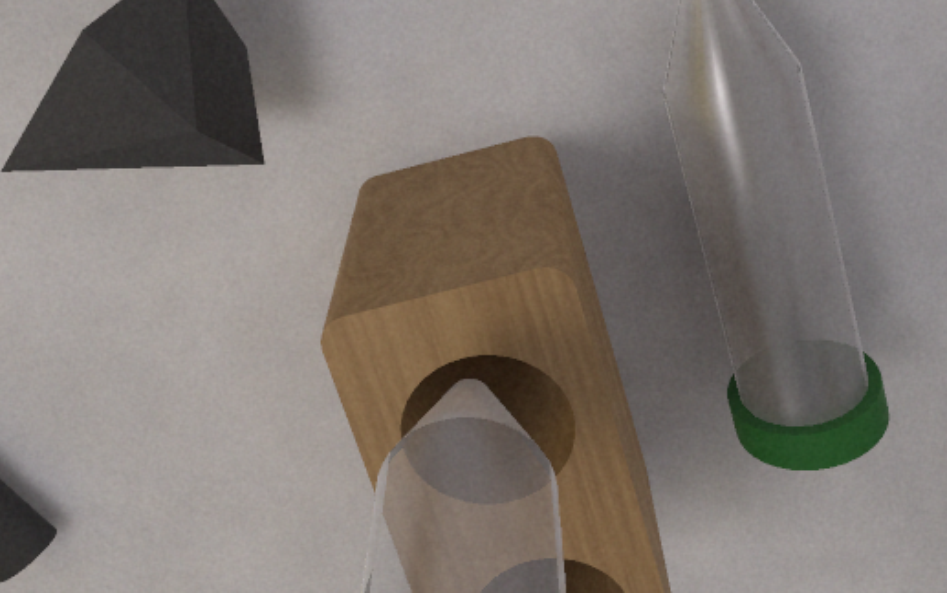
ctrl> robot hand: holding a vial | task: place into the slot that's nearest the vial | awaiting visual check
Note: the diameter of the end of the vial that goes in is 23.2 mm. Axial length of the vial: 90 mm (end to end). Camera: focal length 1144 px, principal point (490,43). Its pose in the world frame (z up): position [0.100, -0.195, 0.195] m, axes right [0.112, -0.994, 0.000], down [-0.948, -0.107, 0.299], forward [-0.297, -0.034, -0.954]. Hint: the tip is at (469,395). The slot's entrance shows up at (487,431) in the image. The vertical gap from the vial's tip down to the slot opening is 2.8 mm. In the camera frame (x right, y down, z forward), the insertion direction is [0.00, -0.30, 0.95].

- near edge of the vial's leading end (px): (470,378)
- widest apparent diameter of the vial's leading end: 40 px
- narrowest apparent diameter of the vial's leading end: 34 px
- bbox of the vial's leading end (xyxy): [449, 378, 489, 412]
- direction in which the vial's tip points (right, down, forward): [0.00, -0.31, 0.95]
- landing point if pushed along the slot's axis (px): (470,384)
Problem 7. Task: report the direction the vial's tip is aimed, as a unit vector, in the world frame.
[0.01, 0.00, -1.00]
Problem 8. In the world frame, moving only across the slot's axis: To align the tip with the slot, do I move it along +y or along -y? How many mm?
3.5 mm -y
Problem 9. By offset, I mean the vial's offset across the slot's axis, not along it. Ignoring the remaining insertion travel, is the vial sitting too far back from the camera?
No.
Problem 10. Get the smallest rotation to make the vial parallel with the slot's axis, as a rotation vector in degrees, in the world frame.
[0, 1, 0]
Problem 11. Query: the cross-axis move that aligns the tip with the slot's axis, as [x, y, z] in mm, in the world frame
[-7.8, -3.5, 0.0]
